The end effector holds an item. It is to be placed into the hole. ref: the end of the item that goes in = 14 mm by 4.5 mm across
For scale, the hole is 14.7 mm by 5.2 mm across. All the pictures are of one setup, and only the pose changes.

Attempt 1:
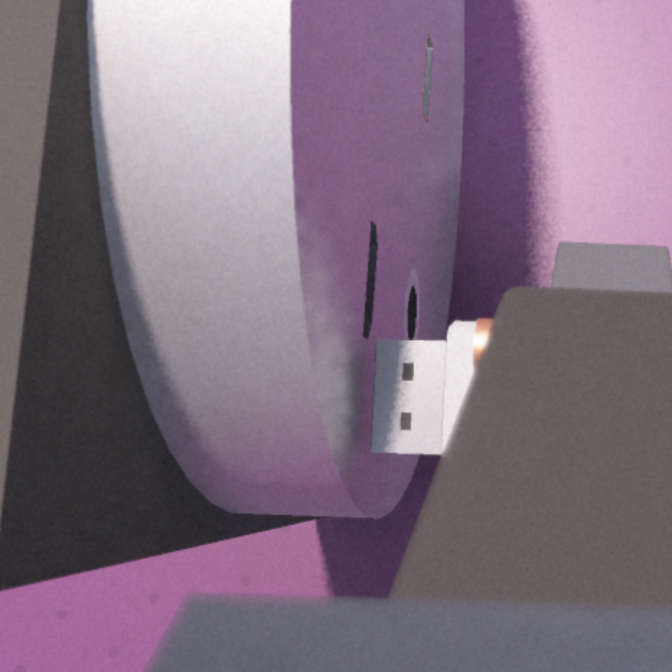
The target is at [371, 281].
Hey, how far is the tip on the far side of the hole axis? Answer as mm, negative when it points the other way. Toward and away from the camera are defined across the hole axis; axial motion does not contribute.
0

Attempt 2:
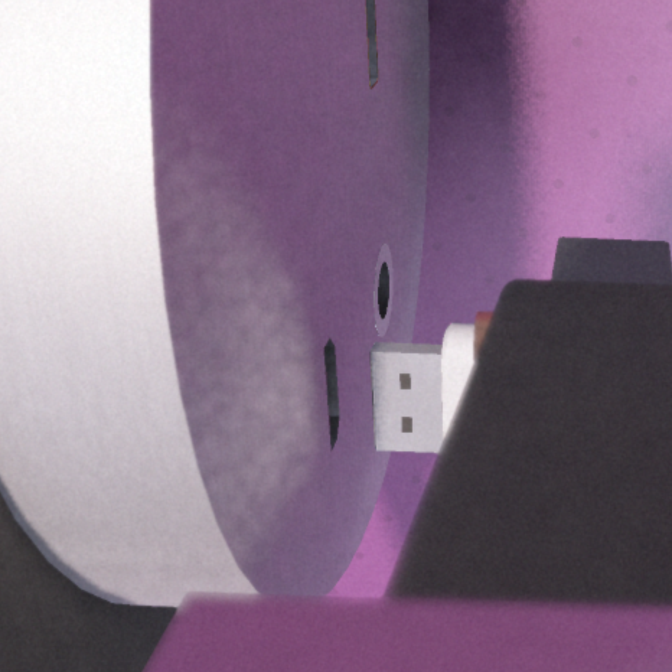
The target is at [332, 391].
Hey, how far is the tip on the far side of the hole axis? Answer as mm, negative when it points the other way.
0

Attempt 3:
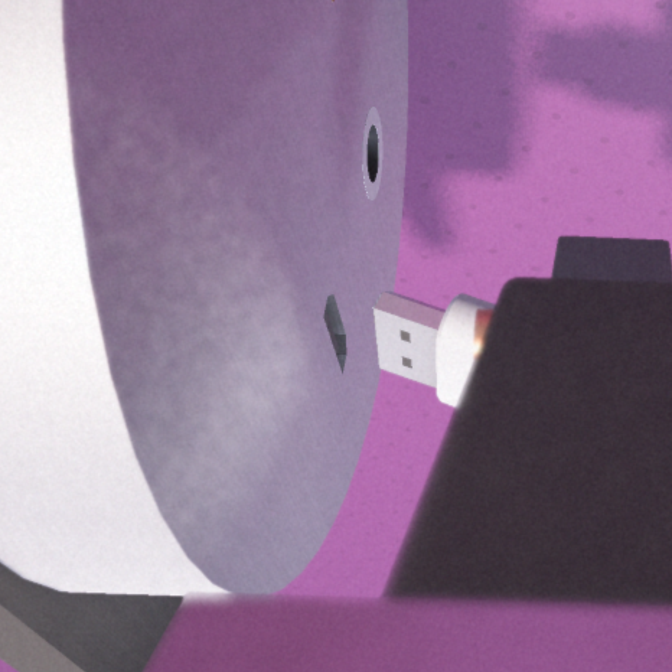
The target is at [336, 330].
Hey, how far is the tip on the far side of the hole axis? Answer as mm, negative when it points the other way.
-9

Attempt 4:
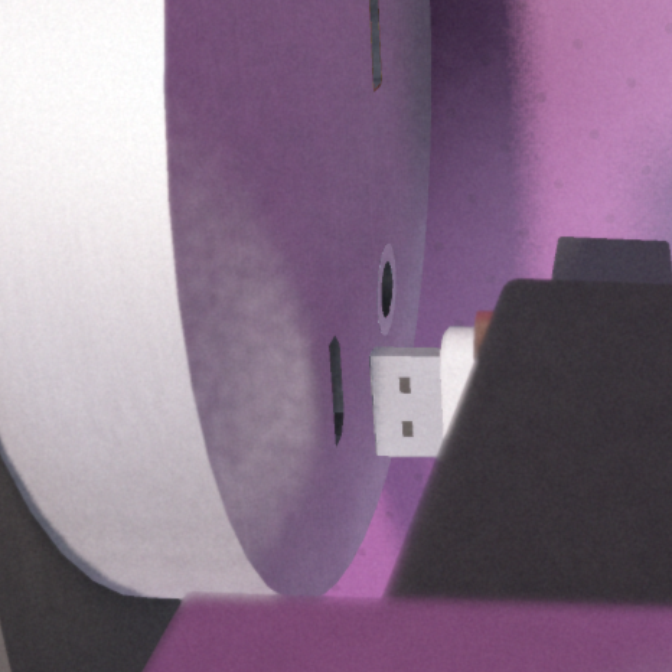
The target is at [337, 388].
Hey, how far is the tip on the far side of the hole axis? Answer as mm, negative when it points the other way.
-2

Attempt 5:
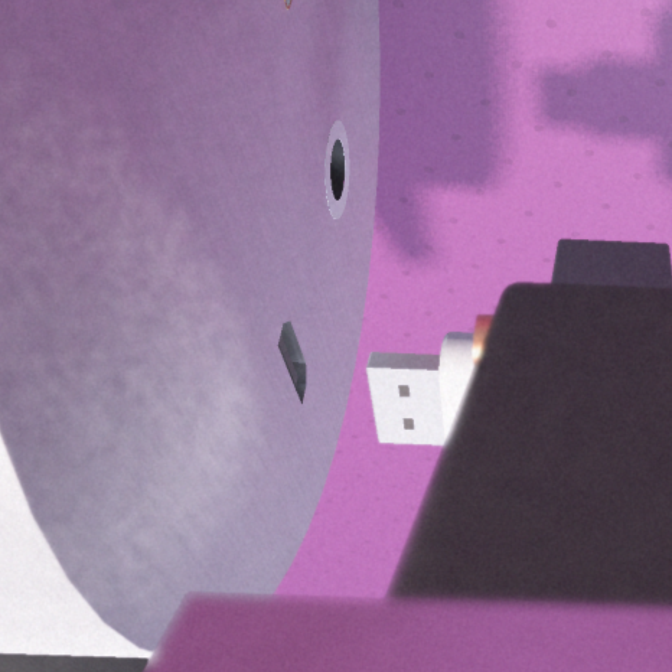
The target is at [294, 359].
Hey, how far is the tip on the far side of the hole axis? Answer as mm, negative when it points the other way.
-2

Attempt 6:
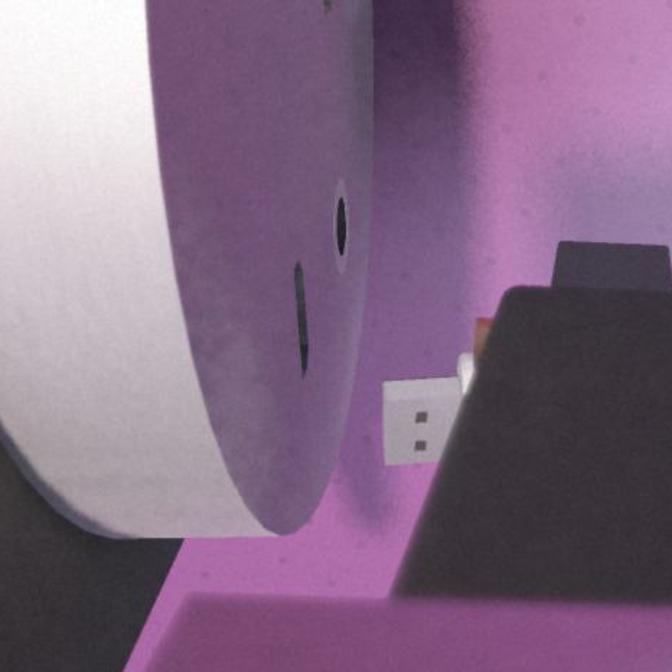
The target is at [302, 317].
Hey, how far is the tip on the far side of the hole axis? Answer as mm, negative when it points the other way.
-3

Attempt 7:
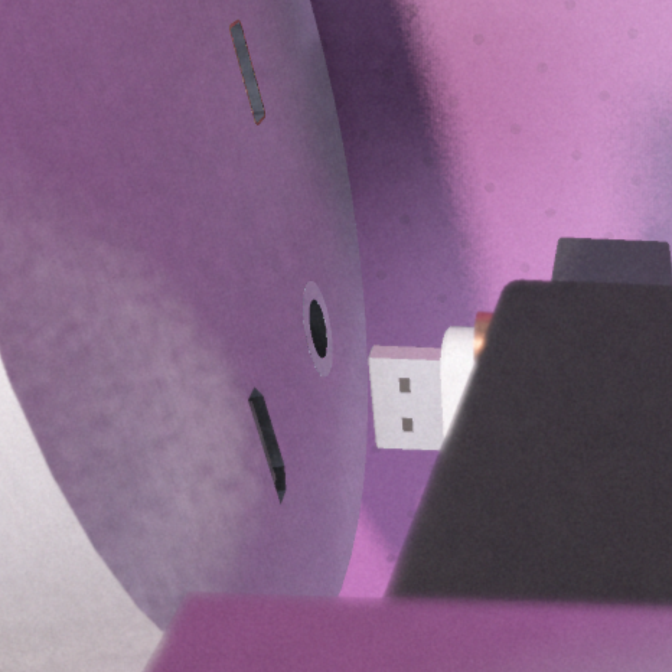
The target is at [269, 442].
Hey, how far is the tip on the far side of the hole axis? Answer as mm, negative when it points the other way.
6

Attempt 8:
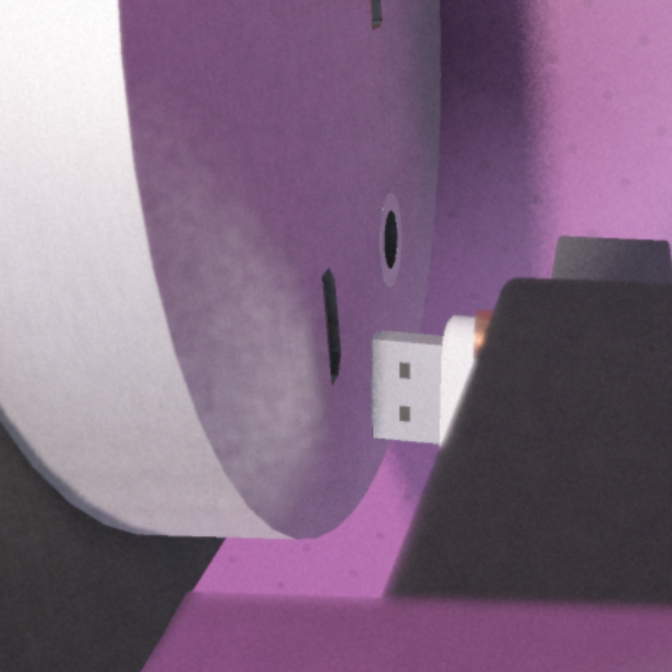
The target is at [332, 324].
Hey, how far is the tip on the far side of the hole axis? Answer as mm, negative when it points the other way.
3
